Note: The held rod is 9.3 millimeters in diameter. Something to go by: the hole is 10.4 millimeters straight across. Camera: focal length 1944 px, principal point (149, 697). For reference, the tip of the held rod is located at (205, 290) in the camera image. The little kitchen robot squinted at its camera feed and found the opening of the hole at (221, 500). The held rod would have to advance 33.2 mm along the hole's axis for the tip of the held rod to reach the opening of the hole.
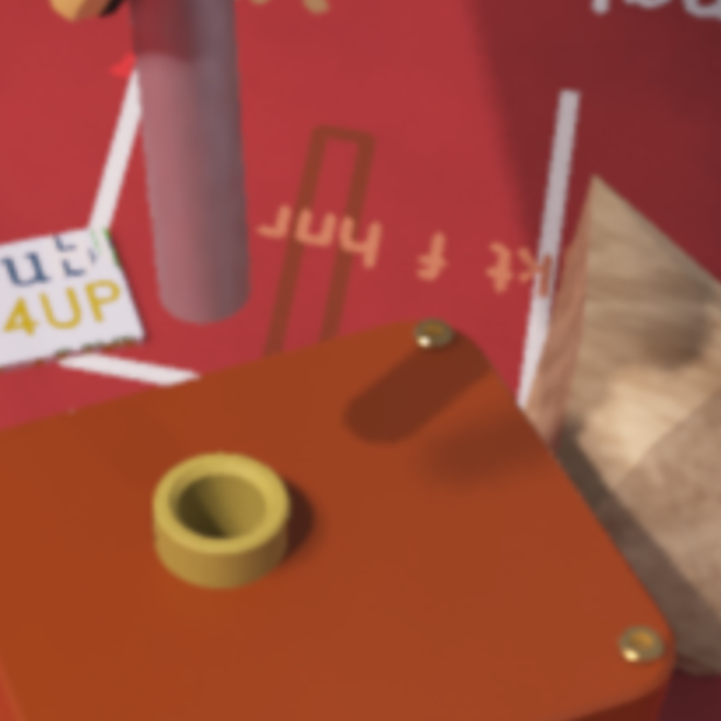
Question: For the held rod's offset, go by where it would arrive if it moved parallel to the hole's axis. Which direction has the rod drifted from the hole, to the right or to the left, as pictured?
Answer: It has drifted to the left.

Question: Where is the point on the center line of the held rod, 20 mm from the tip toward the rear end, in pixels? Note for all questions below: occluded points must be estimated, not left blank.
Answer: (192, 129)

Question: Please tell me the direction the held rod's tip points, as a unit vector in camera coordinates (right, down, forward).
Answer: [0.09, 0.58, 0.81]

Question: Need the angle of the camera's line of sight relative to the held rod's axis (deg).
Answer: 47

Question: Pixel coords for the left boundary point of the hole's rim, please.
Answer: (176, 500)

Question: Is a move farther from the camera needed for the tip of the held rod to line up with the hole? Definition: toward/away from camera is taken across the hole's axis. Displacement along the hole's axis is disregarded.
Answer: Yes

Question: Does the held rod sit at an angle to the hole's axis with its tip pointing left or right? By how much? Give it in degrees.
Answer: 4° right

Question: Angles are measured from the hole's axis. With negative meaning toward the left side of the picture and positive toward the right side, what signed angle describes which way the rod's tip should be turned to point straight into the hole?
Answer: -4°

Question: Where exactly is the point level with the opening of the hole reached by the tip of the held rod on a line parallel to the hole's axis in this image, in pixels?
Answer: (204, 512)

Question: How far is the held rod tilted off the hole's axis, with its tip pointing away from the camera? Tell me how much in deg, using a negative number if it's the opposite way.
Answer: 1
